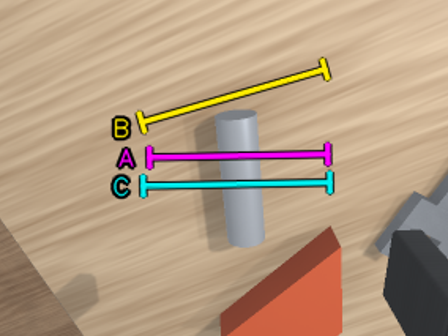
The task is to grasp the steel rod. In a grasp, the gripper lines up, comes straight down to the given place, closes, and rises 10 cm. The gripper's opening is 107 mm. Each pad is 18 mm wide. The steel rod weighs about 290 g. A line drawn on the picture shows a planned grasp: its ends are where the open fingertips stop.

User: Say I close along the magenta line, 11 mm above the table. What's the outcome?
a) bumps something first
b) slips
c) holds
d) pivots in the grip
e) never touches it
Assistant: c
